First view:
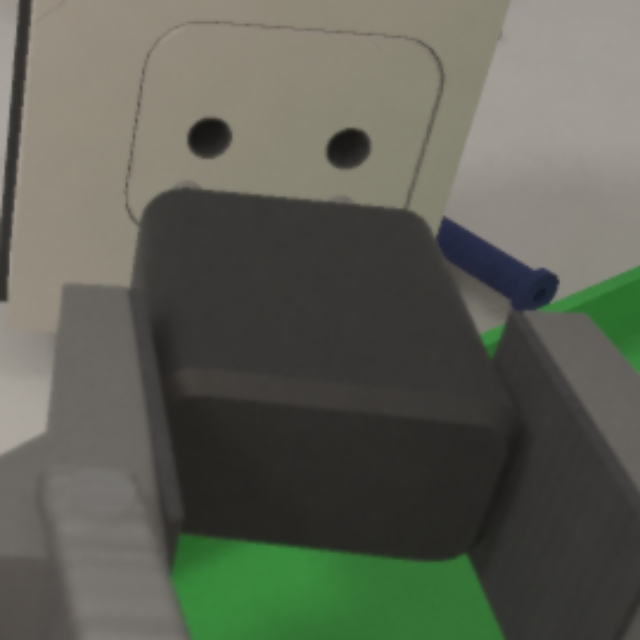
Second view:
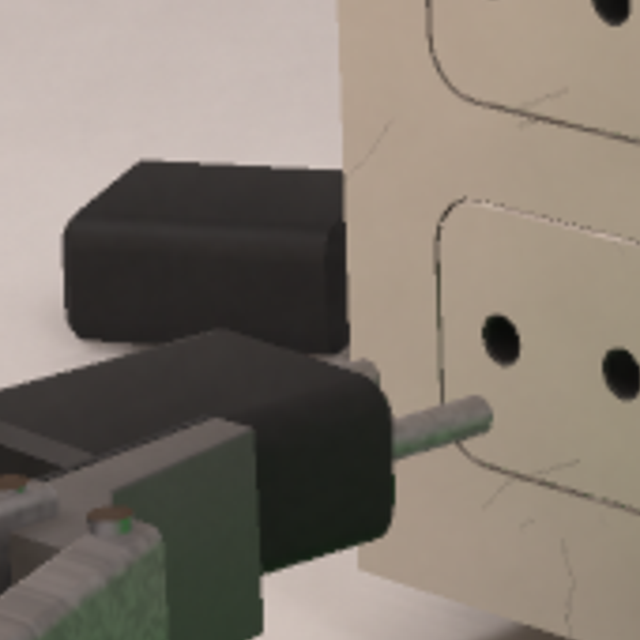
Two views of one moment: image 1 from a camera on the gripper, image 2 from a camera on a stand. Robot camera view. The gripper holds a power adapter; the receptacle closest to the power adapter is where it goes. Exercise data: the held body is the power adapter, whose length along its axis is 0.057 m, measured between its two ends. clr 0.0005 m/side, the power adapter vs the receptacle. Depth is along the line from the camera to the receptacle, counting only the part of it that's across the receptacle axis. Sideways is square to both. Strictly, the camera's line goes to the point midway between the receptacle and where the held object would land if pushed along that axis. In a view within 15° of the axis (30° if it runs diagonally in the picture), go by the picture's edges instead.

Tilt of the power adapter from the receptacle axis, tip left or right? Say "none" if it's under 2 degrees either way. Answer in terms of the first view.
right
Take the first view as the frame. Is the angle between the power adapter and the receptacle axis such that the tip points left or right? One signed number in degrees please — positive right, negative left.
3
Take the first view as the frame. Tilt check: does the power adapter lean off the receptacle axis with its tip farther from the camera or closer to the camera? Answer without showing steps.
farther
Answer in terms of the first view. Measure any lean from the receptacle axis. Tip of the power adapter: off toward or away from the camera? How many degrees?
Away, 3°
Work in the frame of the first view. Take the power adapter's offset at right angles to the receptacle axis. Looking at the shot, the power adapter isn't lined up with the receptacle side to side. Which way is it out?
Left
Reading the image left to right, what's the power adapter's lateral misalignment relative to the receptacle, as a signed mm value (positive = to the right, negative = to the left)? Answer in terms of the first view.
-4.5 mm
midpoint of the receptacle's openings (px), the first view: (278, 143)
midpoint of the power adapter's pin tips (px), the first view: (262, 202)
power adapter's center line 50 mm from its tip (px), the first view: (311, 436)
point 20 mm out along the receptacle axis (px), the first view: (304, 210)
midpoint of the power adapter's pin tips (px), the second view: (426, 394)
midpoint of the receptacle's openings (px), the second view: (561, 357)
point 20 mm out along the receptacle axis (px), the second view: (432, 403)
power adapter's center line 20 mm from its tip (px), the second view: (285, 436)
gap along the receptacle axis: 16.6 mm
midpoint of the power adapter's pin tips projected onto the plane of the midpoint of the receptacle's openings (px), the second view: (532, 356)
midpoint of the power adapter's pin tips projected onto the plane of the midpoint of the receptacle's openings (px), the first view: (244, 147)
